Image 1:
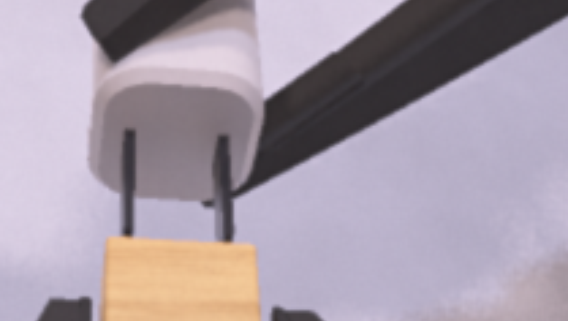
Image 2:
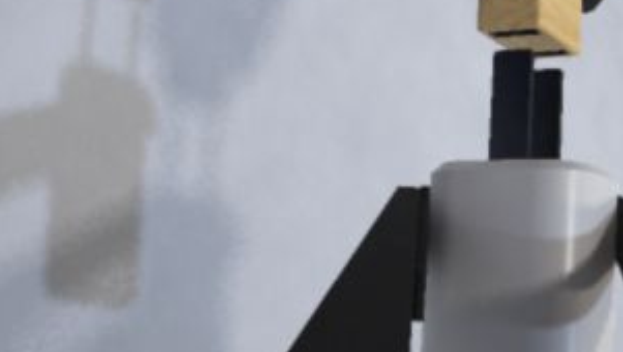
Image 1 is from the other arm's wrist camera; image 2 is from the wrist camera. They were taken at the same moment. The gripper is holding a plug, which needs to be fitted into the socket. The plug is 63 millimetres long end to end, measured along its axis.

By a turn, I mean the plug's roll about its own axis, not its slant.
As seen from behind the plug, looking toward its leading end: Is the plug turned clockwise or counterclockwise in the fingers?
Counterclockwise
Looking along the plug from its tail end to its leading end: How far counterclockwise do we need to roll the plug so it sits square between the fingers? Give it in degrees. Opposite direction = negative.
-29
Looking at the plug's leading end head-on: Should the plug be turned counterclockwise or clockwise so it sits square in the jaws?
Counterclockwise
